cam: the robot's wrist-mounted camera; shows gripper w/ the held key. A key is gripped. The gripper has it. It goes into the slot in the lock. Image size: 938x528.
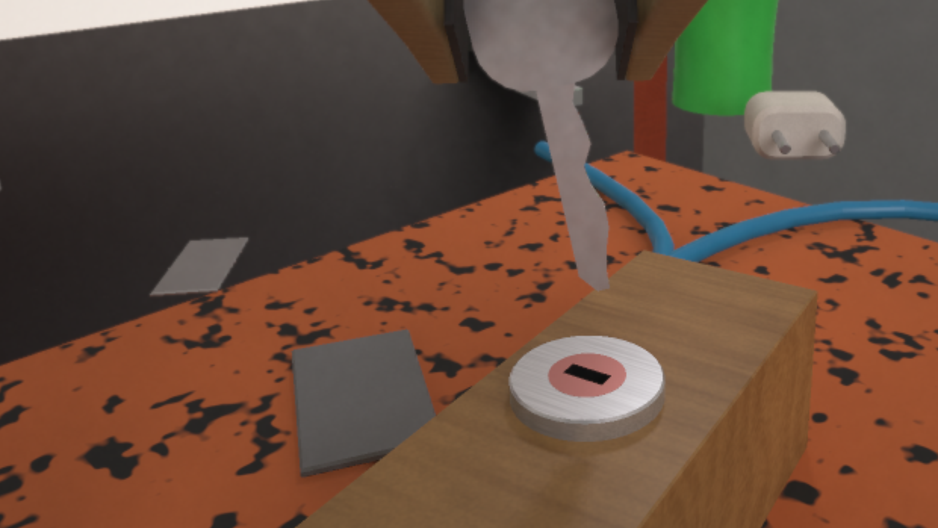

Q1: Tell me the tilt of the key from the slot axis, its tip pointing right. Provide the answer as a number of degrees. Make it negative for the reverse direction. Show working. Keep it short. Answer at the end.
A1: Tip at [603, 287]
30 mm back along its center line: [562, 105]
If it were straight, that would be at [601, 106]
The difference has a component of 40.0 px left
At about 6.59 px/mm, that's 40.0 / 6.59 = 6.1 mm
Its rear end leans asin(6.1 / 30) = 12° that way, so its tip points right
Final answer: 12

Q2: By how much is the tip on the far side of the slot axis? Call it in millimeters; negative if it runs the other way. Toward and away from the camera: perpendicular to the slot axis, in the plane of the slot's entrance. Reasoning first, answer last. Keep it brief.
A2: Tip at [603, 287], slot at [587, 374]
Gap along the axis ≈ 14.6 mm
Pushed straight in, it lands at [604, 367]
Its miss has a component of 6.6 px to the far side
Scale that way ≈ 3.39 px/mm
Offset = 6.6 / 3.39 = 1.9 mm
Final answer: 1.9

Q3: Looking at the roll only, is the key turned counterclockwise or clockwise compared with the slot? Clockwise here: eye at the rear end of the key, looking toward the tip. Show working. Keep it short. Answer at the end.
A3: Across its tip, its midline runs from [597, 288] to [609, 285]
Matched to the slot, that would run from [598, 287] to [608, 287]
So it's rolled about 34° counterclockwise
Final answer: counterclockwise

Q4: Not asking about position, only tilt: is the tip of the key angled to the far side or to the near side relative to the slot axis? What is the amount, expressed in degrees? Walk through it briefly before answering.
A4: If it were straight, the key would be seen about 63° from end-on
It's seen about 70° from end-on
Its rear end leans 70 - 63 = 7° to the far side, so its tip points to the near side
Final answer: 7 degrees to the near side
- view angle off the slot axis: 58 degrees
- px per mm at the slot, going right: 6.2
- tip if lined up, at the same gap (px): [585, 293]
